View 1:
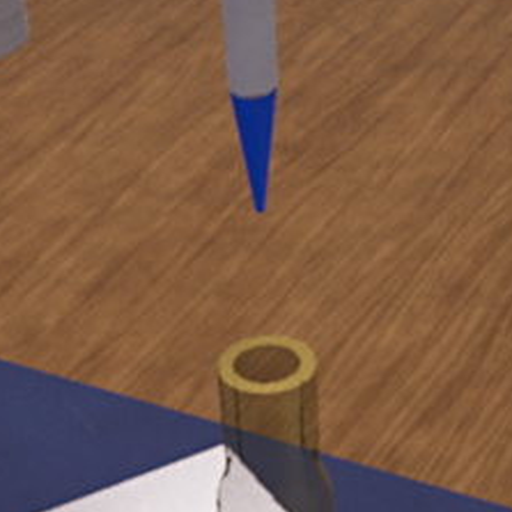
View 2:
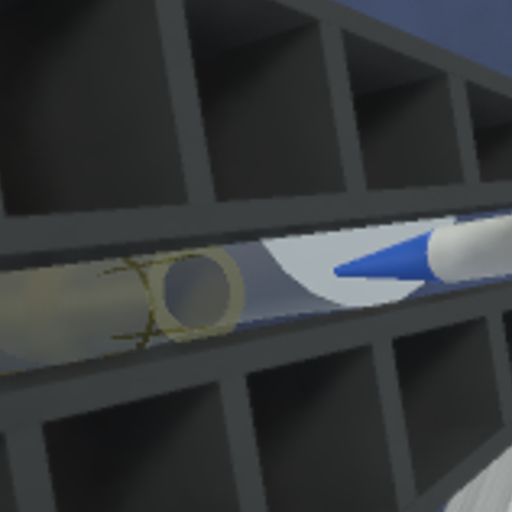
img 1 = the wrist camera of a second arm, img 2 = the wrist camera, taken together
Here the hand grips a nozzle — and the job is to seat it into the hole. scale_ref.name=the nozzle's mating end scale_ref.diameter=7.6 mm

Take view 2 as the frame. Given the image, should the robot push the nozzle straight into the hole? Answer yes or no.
Yes. It's lined up and straight, so push it straight in.
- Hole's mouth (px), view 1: (266, 363)
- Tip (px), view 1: (260, 211)
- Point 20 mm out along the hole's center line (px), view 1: (261, 271)
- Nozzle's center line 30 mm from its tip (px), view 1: (250, 42)
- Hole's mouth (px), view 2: (197, 291)
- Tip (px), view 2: (337, 271)
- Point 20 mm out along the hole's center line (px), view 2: (276, 279)
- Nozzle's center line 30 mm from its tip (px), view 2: (484, 248)
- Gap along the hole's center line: 32.7 mm
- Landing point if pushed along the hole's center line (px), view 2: (203, 292)
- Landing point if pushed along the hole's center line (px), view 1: (269, 366)
